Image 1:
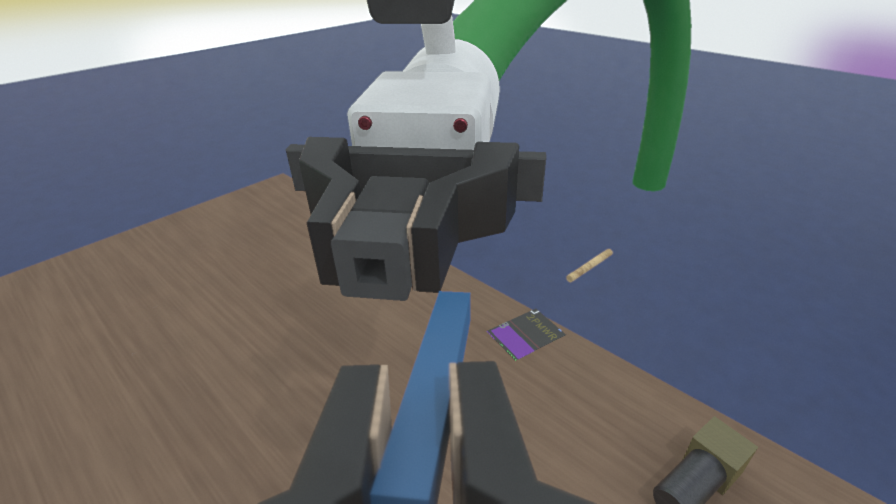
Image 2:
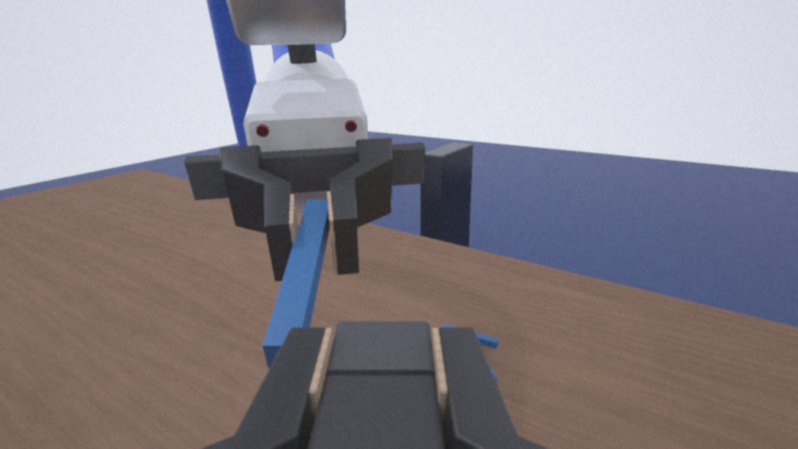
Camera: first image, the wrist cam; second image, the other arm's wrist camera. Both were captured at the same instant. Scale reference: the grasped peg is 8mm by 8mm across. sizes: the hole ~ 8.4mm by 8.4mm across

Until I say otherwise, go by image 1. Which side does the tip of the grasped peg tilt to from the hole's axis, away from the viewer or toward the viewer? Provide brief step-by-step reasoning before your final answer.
If it were straight, the grasped peg would be seen about 42° from end-on
It's seen about 28° from end-on
Its back end leans 42 - 28 = 14° toward the viewer, so its tip points away from the viewer
Answer: Away
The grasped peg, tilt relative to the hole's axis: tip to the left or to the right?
Right
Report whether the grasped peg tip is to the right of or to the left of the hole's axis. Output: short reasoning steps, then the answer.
Tip at x=454, y=305, hole at x=370, y=271
Gap along the axis ≈ 6.4 mm
Pushed straight in, it lands at x=458, y=290
Its miss has a component of 89.1 px to the right
Scale that way ≈ 3.74 px/mm
Offset = 89.1 / 3.74 = 23.8 mm
Answer: Right
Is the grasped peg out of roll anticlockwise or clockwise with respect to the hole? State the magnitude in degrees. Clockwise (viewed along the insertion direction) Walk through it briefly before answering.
Across its tip, its midline runs from x=439, y=305 to x=470, y=306
Matched to the hole, that would run from x=439, y=304 to x=470, y=306
So it's rolled about 1° anticlockwise
Answer: 1° anticlockwise
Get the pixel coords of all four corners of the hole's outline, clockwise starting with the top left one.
x=353, y=257, x=384, y=259, x=387, y=284, x=357, y=282
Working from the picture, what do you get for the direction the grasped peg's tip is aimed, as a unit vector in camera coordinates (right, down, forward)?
[0.13, -0.36, 0.92]
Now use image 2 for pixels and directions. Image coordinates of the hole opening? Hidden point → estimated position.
x=383, y=359
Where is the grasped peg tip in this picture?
x=282, y=357
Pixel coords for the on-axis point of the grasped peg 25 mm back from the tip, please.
x=301, y=283
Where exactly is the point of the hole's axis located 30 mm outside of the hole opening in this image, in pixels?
x=387, y=289
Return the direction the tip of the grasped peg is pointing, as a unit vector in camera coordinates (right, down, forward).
[0.02, 0.57, -0.82]
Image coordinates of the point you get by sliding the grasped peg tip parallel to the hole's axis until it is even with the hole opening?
x=275, y=376
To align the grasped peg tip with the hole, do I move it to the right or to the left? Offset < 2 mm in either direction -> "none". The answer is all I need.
Right
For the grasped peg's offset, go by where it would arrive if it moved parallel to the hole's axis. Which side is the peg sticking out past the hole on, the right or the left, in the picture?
left
